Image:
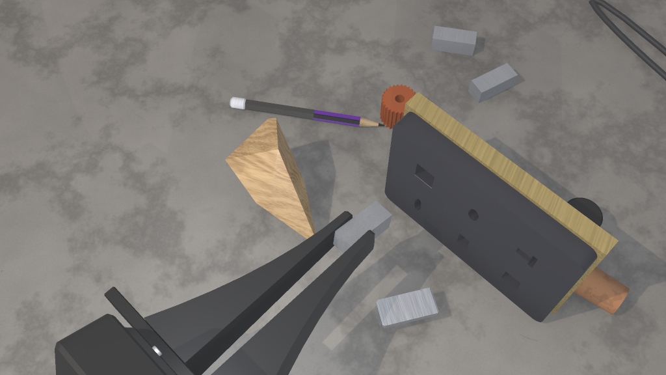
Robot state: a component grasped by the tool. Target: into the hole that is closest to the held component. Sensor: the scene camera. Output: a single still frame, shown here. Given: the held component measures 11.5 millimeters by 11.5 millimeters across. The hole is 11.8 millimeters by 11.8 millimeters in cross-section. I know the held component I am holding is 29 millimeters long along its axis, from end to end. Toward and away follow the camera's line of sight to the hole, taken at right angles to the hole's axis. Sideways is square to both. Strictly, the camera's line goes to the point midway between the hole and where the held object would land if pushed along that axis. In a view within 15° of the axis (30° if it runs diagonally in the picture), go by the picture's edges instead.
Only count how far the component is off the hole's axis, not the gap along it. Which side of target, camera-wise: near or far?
Far.

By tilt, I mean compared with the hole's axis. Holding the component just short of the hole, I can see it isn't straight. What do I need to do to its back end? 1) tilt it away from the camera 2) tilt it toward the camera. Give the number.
1

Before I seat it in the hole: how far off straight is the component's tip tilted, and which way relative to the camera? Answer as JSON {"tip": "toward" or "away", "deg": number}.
{"tip": "away", "deg": 9}

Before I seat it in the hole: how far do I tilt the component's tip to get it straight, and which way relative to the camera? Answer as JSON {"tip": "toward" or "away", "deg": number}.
{"tip": "toward", "deg": 9}

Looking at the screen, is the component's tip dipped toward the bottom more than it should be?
Yes
